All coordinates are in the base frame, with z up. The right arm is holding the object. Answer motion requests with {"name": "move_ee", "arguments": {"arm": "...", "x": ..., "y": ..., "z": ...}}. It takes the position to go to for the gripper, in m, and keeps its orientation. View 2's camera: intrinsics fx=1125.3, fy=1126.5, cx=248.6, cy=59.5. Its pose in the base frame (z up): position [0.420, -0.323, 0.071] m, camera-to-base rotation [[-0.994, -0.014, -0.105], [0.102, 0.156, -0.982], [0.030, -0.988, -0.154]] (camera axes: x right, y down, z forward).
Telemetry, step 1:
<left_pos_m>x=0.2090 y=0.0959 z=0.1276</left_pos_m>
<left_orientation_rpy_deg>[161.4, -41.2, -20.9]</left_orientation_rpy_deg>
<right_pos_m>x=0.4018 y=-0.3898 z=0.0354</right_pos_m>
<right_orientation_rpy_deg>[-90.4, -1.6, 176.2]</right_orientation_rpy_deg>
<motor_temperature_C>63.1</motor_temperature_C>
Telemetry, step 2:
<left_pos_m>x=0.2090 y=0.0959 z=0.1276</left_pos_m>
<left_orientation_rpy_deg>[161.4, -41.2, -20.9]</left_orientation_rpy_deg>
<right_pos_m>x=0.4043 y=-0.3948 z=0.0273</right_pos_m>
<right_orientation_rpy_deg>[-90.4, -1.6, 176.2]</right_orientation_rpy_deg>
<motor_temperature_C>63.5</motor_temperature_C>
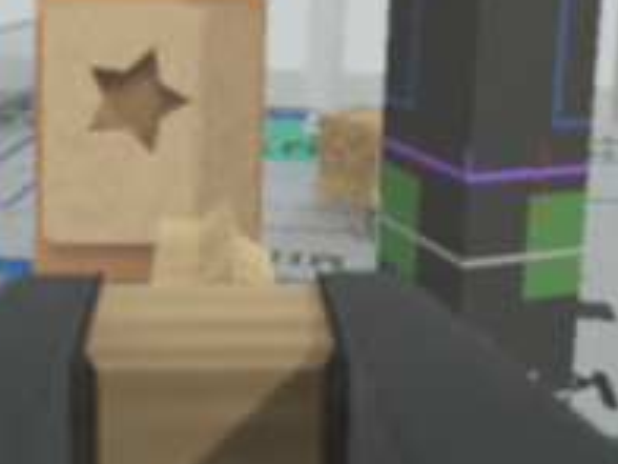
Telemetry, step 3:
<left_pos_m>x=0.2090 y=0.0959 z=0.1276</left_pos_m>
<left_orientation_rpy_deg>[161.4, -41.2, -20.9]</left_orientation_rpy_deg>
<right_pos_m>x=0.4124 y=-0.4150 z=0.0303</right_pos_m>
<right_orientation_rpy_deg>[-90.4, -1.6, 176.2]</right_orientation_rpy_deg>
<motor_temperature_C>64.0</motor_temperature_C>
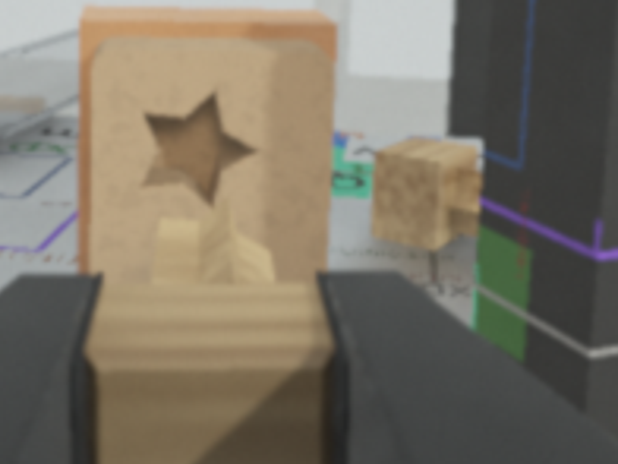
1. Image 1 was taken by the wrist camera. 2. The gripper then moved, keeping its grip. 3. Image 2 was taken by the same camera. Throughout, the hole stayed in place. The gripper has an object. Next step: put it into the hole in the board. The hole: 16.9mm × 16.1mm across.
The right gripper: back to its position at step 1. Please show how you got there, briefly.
Now at x=0.4124 y=-0.4150 z=0.0303
Move by x=-0.0106 y=0.0252 z=0.0051
x: 0.4124 - 0.0106 = 0.4018
y: -0.4150 + 0.0252 = -0.3898
z: 0.0303 + 0.0051 = 0.0354
So: {"name": "move_ee", "arguments": {"arm": "right", "x": 0.4018, "y": -0.3898, "z": 0.0354}}
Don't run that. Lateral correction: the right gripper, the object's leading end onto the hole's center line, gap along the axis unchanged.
{"name": "move_ee", "arguments": {"arm": "right", "x": 0.4131, "y": -0.4150, "z": 0.0364}}
